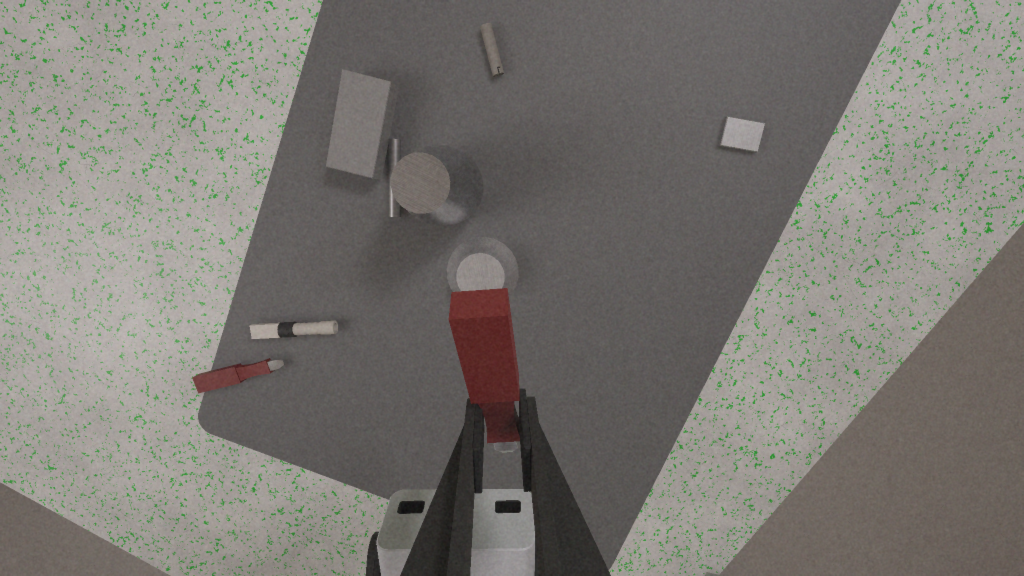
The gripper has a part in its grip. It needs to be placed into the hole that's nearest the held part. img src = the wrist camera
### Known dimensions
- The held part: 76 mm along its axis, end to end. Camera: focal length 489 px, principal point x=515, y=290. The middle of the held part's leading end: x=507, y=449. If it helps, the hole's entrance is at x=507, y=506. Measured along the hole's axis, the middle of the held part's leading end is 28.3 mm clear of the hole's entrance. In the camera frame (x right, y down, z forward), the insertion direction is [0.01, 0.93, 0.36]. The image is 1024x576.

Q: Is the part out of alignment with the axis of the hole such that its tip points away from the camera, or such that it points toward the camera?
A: away

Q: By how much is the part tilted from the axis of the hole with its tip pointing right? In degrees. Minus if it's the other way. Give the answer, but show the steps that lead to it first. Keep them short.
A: Tip at x=507, y=449
50 mm back along its center line: x=491, y=366
If it were straight, that would be at x=505, y=323
The difference has a component of 14.3 px left
At about 3.29 px/mm, that's 14.3 / 3.29 = 4.3 mm
Its back end leans asin(4.3 / 50) = 5° that way, so its tip points right
Answer: 5

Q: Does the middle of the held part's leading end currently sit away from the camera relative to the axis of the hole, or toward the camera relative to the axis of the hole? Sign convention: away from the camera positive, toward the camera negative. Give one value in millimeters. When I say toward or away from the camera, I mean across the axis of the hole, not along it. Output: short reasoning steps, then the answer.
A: Tip at x=507, y=449, hole at x=507, y=506
Gap along the axis ≈ 28.3 mm
Pushed straight in, it lands at x=508, y=510
Its miss has a component of 3.6 px toward the camera
Scale that way ≈ 2.04 px/mm
Offset = 3.6 / 2.04 = 1.8 mm
Answer: -1.8

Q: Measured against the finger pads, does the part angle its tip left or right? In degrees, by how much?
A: right, 5 deg

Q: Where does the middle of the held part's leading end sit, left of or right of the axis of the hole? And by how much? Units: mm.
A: right, 0.1 mm
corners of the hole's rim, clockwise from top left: x=496, y=501, x=520, y=500, x=520, y=512, x=495, y=512
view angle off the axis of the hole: 45 deg
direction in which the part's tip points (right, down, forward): [0.08, 0.71, 0.70]
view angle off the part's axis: 28 deg
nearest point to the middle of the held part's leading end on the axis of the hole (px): x=507, y=446
